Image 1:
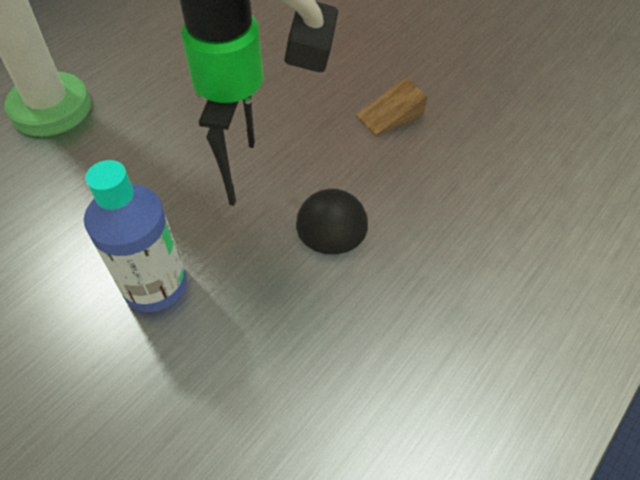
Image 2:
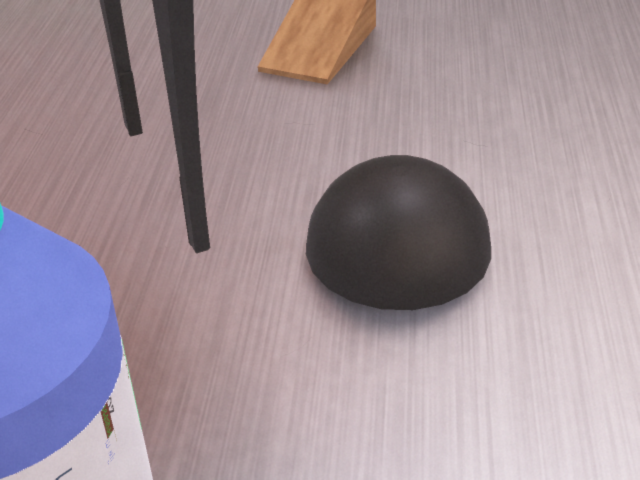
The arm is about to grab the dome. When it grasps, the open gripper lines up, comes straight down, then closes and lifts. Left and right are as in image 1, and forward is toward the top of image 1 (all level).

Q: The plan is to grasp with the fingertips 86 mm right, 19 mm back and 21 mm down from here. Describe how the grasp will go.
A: It slips out as the fingers close.
